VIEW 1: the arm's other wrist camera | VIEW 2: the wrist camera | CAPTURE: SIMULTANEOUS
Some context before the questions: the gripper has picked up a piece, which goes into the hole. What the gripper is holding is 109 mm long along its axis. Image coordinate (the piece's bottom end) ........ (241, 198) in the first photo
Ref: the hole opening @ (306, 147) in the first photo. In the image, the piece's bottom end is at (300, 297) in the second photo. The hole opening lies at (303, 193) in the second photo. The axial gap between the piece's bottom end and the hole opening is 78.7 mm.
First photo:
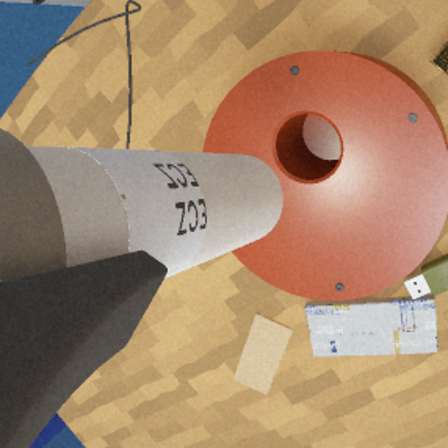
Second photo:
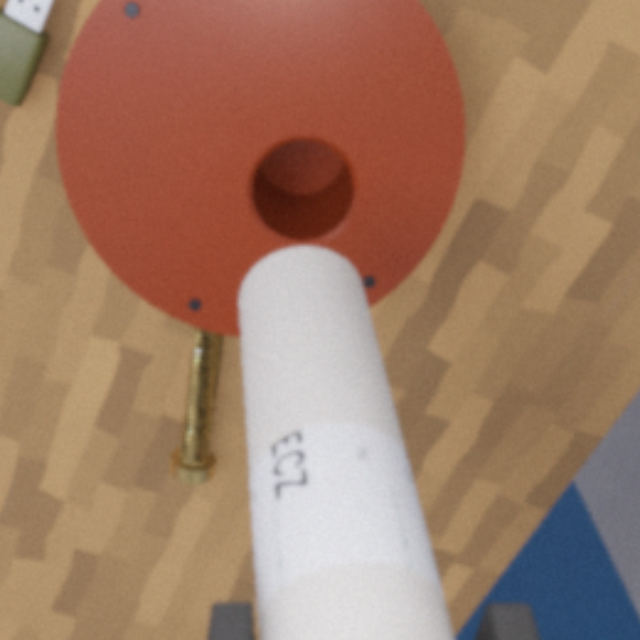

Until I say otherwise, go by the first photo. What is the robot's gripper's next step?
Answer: Tilt the piece's back end 12° down in the image, pivoting on its tip. Move the piece 1.9 mm up in the image. Then slide it straight in.
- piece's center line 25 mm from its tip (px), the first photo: (207, 204)
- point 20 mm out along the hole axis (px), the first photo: (294, 156)
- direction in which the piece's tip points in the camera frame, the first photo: [0.33, -0.04, 0.94]
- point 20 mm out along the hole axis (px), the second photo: (303, 215)
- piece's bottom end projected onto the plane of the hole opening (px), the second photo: (298, 188)
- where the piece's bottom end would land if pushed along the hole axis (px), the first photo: (308, 152)

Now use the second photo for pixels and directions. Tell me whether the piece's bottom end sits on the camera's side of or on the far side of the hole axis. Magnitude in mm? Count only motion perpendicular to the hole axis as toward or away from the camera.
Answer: 1.5 mm to the camera's side

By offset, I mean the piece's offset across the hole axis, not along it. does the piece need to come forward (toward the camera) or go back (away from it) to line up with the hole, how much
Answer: back, 1.5 mm
